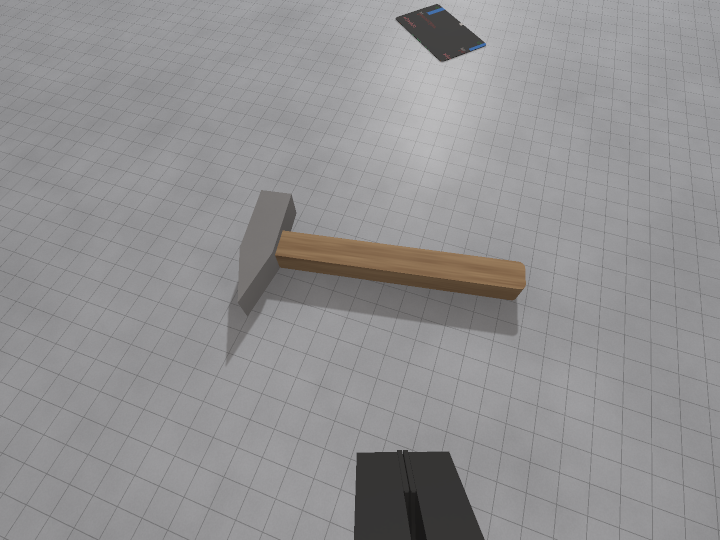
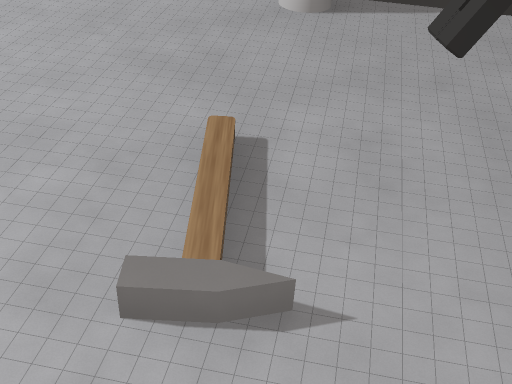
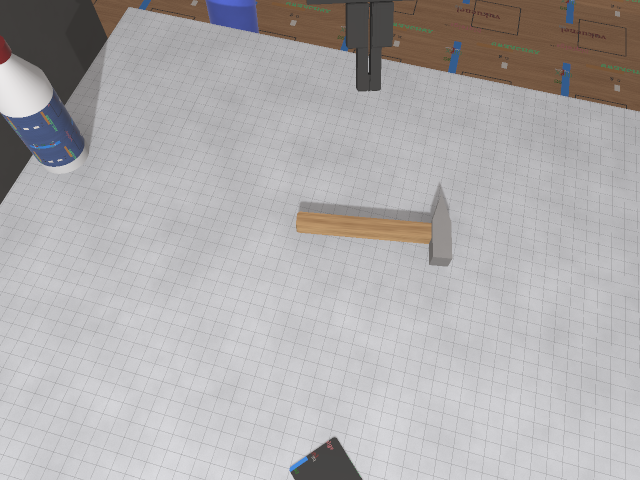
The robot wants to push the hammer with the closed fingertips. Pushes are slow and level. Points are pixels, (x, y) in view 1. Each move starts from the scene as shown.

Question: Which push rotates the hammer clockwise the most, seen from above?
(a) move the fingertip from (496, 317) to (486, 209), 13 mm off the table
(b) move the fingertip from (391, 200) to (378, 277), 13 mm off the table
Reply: (b)

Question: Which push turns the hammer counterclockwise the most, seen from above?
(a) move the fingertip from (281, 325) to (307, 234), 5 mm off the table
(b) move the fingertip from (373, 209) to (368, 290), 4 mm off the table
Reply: (a)
